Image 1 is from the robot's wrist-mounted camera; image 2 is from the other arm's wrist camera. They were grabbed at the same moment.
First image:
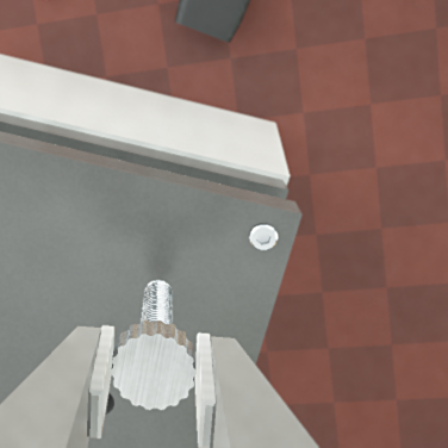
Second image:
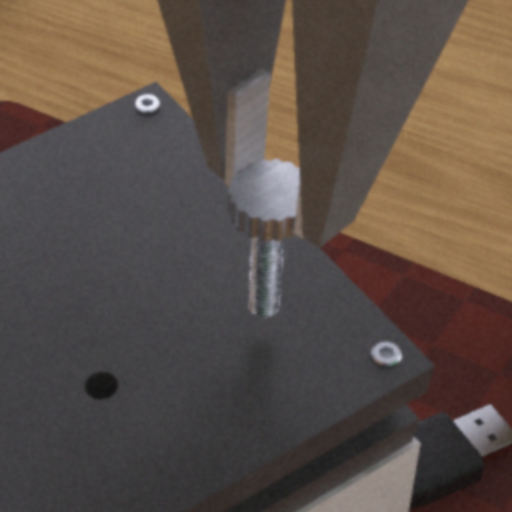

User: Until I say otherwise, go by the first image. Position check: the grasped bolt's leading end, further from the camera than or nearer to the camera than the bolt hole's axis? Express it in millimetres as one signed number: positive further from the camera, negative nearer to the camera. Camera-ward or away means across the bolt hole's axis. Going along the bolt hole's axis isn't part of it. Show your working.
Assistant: The first image: leading end at (158, 292), bolt hole at (100, 402)
The second image: leading end at (263, 306), bolt hole at (101, 385)
Let g be the gap along the axis, d the offset away from the first image's camera, and s the offset to the right in the first image
s ≈ 7.9 mm
In the first image it looks -19.8 mm out along the axis: 0.55 g + 0.83 d - 0.04 s = -19.8
In the second image it looks 9.4 mm out along the axis: 0.58 g - 0.43 d - 0.7 s = 9.4
Solving: g = 5.6 mm, d = -27.2 mm
=> -27.2
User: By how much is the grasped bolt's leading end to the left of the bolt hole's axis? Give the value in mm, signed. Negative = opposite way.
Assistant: -7.9
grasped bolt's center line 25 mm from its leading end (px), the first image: (153, 368)
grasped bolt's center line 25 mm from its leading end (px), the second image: (271, 195)
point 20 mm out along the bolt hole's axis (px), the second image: (91, 306)
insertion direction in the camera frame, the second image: [0.04, 0.55, 0.83]
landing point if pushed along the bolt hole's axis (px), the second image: (262, 328)
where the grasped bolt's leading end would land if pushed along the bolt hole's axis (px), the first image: (159, 279)
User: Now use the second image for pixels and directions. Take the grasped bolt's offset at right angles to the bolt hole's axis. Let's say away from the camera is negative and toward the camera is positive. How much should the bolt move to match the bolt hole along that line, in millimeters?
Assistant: +10.8 mm
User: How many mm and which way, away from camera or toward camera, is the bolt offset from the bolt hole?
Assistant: 10.8 mm away from the camera.
